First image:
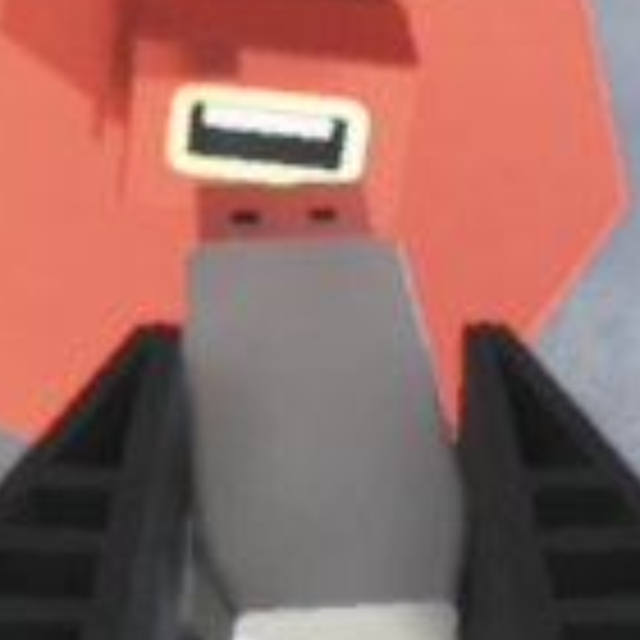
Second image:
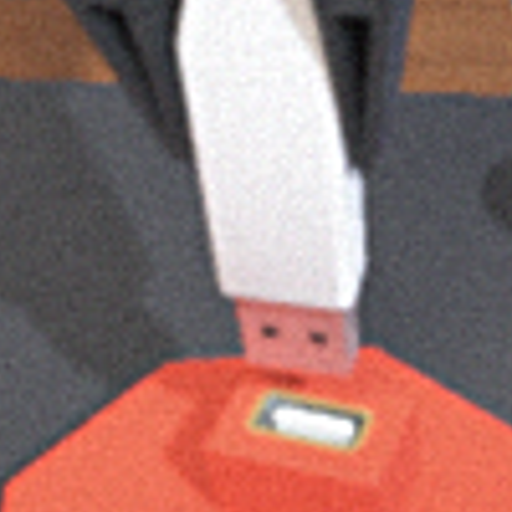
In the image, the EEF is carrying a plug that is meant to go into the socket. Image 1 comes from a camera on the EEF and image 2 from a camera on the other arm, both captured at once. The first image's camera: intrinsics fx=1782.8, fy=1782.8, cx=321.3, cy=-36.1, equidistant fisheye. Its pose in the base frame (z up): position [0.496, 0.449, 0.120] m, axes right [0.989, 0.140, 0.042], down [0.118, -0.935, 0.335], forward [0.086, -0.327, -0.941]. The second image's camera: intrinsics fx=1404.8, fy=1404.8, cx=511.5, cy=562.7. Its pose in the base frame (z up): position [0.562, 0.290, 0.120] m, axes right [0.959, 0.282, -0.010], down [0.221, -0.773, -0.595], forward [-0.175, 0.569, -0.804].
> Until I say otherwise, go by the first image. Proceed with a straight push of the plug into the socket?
No. Tilt the plug's tail end 3 deg left, pivoting on its tip. Twist it 8 deg clockwise, as seen from its tail end. Shift the plug 0.1 cm left. Then slide it straight in.
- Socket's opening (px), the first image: (267, 136)
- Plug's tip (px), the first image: (278, 206)
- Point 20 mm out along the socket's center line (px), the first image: (271, 263)
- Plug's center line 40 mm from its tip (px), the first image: (331, 561)
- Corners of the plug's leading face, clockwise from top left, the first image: (193, 181), (363, 175), (362, 230), (195, 237)
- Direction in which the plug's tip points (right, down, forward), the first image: [-0.09, -0.34, 0.94]
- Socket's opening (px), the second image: (310, 420)
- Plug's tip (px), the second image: (303, 356)
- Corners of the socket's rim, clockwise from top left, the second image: (269, 395), (366, 416), (351, 446), (253, 425)
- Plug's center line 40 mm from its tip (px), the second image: (265, 44)
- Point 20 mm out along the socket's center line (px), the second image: (286, 296)
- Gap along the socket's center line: 1.1 cm
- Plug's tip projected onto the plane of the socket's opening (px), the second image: (315, 423)
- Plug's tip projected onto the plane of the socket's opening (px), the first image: (275, 140)
